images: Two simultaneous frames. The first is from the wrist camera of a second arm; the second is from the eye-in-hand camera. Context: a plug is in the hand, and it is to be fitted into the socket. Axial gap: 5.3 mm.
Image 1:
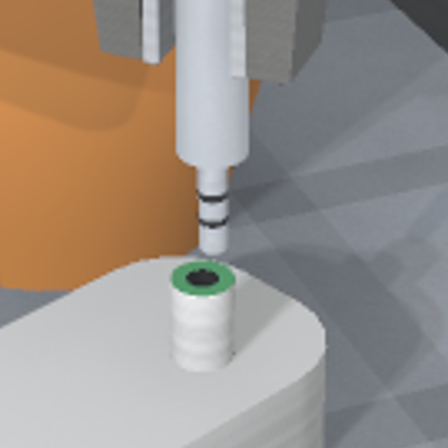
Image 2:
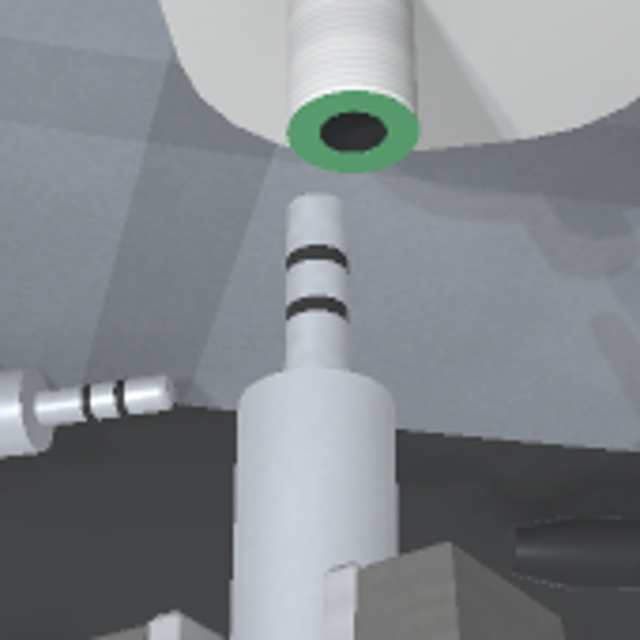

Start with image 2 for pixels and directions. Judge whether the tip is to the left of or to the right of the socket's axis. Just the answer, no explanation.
left

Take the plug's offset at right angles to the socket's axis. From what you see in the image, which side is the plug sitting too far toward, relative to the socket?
The left

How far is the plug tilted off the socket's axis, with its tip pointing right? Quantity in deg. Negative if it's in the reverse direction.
0

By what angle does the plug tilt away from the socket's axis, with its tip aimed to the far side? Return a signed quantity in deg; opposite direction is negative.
0
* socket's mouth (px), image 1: (202, 278)
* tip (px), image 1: (212, 250)
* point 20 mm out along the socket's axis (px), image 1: (201, 137)
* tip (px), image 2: (317, 203)
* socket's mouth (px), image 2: (353, 132)
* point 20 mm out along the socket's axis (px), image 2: (357, 418)
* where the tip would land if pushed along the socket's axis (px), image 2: (316, 133)
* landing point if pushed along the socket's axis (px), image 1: (213, 286)

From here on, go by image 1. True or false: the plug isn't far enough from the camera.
True

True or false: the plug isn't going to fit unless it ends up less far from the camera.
False
